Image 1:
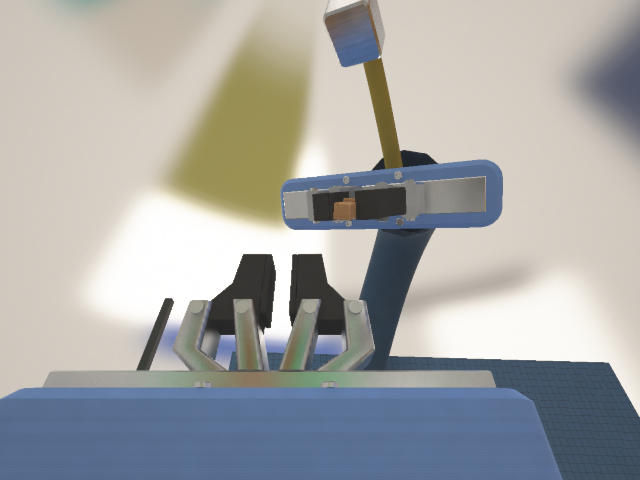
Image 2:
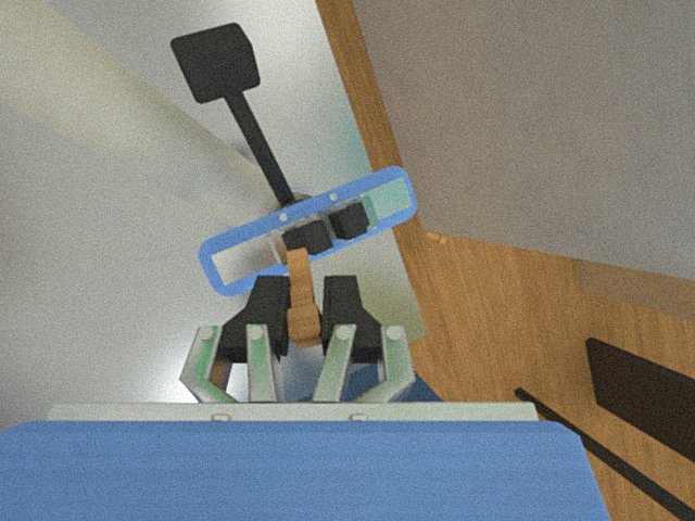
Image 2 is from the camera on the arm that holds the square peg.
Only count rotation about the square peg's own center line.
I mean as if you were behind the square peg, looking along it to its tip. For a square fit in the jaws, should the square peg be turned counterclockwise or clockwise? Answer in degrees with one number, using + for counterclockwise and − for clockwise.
-7

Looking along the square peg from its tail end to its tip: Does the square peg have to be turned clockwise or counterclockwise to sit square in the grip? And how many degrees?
7 deg clockwise

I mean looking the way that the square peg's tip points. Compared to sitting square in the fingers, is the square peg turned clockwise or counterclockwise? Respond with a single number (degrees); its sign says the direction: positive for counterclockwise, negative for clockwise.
7
